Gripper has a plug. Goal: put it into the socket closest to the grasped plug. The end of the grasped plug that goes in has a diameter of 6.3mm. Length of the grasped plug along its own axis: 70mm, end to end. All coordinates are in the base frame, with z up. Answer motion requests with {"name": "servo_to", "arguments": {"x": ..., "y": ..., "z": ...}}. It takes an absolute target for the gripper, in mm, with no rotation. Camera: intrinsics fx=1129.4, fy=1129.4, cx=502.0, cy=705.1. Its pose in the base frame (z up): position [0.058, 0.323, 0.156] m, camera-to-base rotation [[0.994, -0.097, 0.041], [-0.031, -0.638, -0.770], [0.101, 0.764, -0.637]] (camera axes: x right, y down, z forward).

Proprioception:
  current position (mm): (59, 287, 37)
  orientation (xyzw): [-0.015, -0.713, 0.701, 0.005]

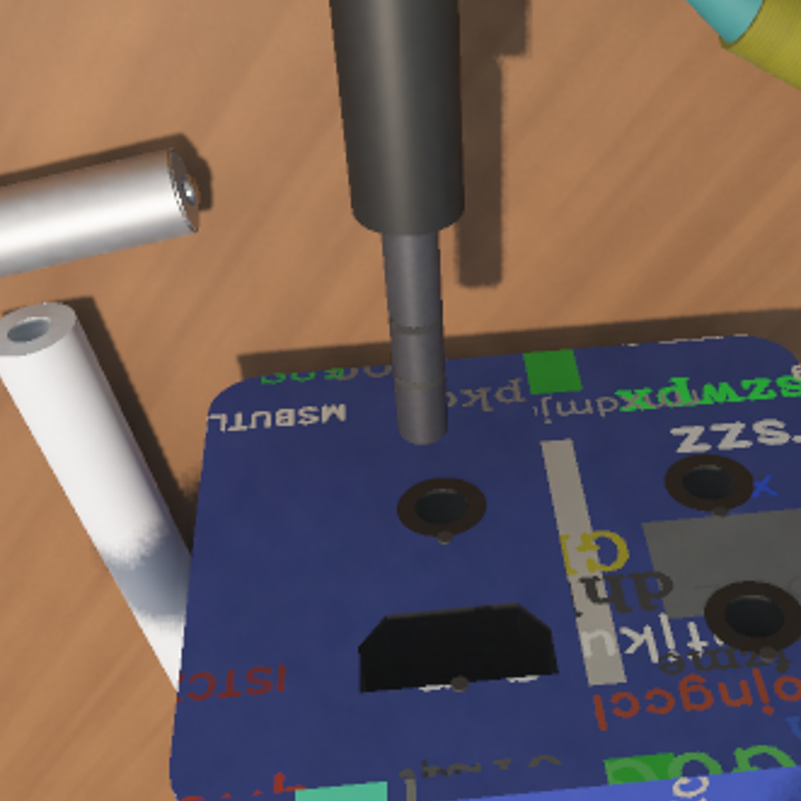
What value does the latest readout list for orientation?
[-0.015, -0.713, 0.701, 0.005]
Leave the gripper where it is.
{"name": "servo_to", "arguments": {"x": 59, "y": 287, "z": 37}}
